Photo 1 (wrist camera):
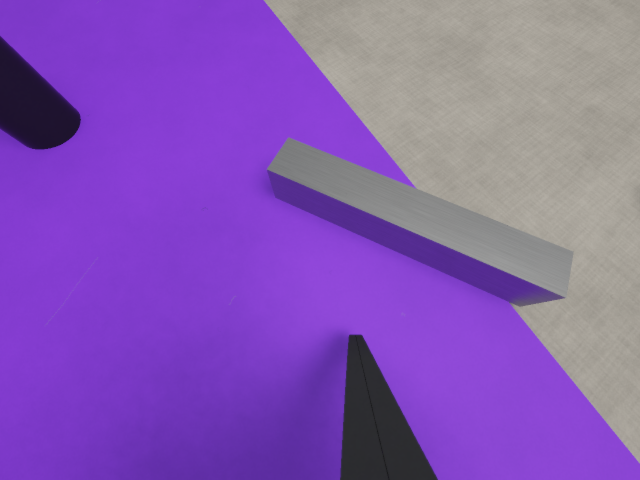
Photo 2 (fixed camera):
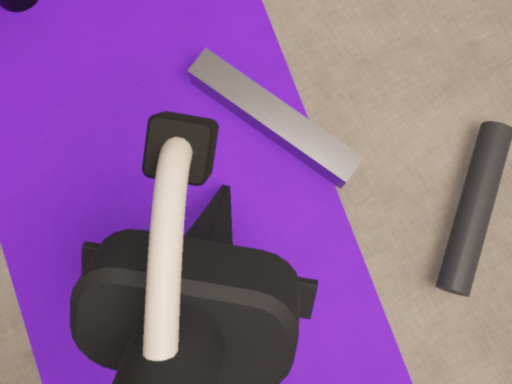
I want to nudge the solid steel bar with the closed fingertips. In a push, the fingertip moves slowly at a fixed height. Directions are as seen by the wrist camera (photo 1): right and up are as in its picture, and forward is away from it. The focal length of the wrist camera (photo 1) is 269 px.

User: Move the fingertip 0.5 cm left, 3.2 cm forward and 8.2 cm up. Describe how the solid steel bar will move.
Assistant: It slides, and turns clockwise by about 25° (seen from above).

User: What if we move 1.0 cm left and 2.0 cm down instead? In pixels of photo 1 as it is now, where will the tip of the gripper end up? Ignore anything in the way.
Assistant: (331, 389)

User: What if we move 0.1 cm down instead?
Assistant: (354, 343)

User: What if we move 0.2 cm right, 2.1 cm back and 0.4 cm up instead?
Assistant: (368, 353)

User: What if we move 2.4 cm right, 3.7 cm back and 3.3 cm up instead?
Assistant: (457, 275)

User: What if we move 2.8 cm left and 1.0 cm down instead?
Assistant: (288, 364)
